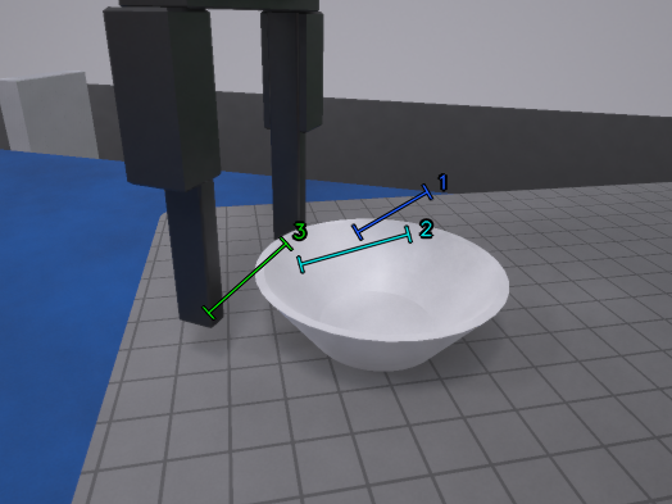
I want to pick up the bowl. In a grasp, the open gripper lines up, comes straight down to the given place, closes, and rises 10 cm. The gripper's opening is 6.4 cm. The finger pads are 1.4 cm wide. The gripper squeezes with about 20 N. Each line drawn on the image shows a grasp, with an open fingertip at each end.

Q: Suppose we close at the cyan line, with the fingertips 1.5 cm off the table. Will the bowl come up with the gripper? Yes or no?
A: No
